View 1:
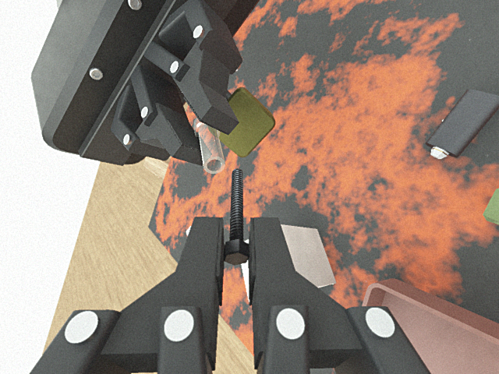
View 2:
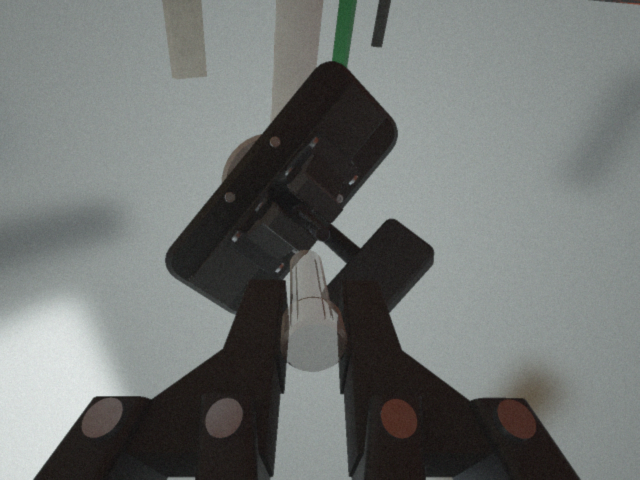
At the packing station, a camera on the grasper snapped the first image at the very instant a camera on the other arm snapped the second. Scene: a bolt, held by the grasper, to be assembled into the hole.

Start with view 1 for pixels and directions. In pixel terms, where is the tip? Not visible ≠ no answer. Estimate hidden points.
[237, 172]
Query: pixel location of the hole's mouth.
[214, 165]
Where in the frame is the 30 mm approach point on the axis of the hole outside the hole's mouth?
[228, 234]
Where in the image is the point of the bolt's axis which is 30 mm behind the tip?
[236, 247]
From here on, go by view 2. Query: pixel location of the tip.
[322, 234]
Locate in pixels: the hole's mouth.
[306, 264]
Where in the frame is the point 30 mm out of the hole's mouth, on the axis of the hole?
[301, 222]
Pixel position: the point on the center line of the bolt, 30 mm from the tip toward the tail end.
[302, 214]
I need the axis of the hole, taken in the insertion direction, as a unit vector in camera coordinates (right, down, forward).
[0.09, 0.39, -0.92]
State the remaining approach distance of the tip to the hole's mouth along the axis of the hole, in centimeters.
0.44 cm
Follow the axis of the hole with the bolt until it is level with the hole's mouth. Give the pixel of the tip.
[324, 241]
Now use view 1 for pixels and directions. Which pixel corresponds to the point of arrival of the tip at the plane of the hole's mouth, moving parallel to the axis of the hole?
[235, 164]
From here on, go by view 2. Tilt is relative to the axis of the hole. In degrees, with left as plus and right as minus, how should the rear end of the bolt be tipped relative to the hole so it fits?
-9°
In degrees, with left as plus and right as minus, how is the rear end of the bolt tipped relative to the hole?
+9°
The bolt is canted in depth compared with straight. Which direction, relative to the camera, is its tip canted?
Toward the camera
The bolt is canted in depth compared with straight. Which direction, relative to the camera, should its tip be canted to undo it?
Away from the camera
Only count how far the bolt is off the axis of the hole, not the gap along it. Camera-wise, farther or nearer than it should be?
Nearer
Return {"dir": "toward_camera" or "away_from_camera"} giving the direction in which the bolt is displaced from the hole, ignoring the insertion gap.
{"dir": "toward_camera"}
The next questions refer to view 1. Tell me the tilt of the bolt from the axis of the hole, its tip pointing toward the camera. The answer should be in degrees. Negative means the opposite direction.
-1
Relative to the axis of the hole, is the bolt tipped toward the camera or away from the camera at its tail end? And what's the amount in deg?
toward, 1°
